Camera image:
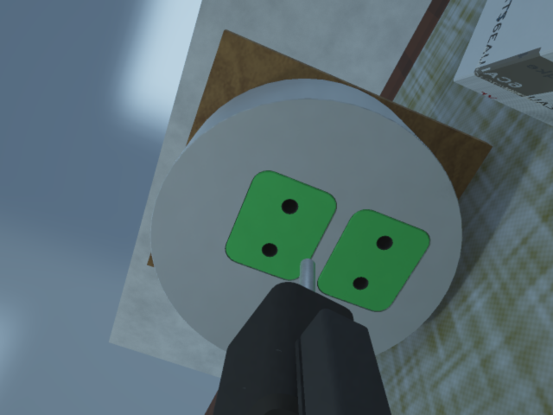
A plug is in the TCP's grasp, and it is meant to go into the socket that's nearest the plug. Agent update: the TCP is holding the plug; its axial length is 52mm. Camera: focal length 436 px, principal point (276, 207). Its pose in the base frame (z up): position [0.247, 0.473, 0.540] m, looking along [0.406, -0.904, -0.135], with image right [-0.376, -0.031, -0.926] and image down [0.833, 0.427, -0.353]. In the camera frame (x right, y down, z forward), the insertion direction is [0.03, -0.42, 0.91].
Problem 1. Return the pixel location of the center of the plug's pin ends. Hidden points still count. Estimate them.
(290, 284)
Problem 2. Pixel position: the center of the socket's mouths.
(279, 228)
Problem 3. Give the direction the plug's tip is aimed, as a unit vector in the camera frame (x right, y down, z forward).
[0.07, -0.51, 0.86]
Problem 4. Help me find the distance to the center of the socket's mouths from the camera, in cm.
15.6 cm
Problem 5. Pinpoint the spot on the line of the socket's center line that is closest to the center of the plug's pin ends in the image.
(277, 275)
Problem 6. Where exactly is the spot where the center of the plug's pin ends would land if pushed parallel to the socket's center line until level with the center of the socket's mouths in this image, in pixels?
(290, 236)
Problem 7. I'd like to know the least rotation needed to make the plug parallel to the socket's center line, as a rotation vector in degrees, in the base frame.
[0, 0, 6]
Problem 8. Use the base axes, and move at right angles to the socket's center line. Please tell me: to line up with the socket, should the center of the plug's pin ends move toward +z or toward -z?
+z
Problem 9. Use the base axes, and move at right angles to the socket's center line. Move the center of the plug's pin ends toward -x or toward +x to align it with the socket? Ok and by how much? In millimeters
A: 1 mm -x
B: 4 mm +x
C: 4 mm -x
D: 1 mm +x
A
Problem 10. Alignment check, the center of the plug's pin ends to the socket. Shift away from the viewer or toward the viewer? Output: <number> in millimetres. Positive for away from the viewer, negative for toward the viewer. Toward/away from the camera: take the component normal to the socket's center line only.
-3
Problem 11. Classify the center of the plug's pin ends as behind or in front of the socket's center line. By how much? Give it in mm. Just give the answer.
3 mm behind
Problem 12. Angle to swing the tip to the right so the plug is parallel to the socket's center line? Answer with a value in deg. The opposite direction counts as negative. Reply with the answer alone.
-2
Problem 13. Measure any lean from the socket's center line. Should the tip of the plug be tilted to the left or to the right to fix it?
The tip should be tilted to the left.
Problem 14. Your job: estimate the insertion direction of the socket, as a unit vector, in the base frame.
[0.01, -1.00, 0.00]
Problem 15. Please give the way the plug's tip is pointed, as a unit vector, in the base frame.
[-0.10, -0.99, 0.00]
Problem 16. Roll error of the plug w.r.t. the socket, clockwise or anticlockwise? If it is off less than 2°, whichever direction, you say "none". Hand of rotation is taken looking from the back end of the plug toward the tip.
Clockwise
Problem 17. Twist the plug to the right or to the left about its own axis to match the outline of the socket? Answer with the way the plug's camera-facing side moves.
Left
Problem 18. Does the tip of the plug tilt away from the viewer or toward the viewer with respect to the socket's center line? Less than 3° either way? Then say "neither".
Toward
